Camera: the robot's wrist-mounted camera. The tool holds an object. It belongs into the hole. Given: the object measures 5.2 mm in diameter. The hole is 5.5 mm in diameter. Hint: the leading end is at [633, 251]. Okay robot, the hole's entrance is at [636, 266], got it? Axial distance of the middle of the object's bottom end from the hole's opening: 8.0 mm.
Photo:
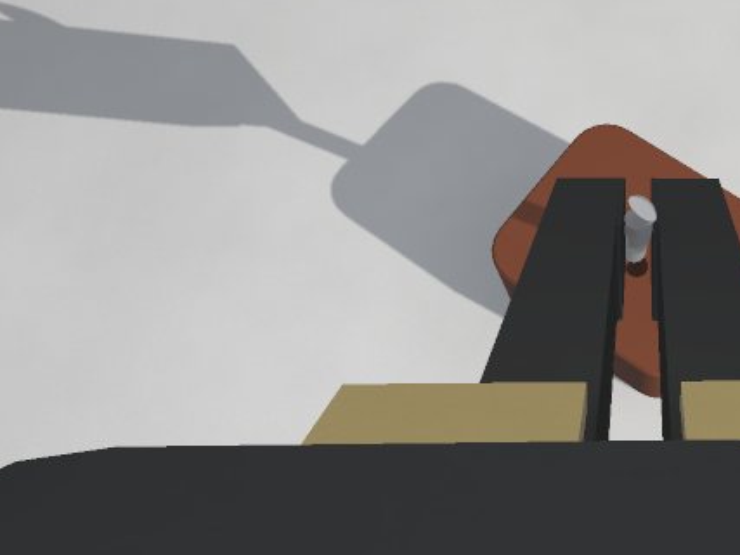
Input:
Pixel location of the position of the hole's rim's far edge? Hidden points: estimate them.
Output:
[637, 255]

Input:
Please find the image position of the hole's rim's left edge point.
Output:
[625, 265]

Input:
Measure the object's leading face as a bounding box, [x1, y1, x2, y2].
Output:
[624, 241, 643, 260]

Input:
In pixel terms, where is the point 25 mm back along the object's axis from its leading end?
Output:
[636, 237]

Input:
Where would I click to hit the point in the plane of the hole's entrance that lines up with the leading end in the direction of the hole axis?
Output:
[633, 263]

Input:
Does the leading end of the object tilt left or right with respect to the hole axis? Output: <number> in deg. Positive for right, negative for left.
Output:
-1

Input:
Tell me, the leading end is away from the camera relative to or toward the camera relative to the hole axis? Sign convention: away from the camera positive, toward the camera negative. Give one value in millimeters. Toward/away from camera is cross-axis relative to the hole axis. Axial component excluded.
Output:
0.6

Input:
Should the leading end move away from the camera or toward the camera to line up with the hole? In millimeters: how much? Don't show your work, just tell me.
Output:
0.6 mm toward

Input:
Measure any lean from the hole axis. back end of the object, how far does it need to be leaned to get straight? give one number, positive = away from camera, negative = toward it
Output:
+15°
